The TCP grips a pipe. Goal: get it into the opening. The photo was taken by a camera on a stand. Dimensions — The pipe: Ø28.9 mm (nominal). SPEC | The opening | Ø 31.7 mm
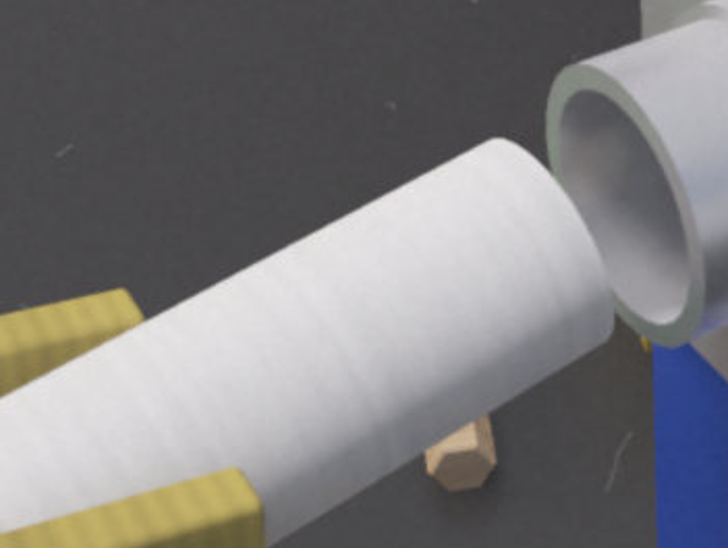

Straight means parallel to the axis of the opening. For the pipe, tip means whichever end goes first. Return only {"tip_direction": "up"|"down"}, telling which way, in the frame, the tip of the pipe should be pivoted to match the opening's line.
{"tip_direction": "down"}

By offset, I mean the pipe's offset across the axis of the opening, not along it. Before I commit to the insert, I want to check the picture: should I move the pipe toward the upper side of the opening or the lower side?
Move it toward the upper side in the picture.

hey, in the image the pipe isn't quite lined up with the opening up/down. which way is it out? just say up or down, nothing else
down
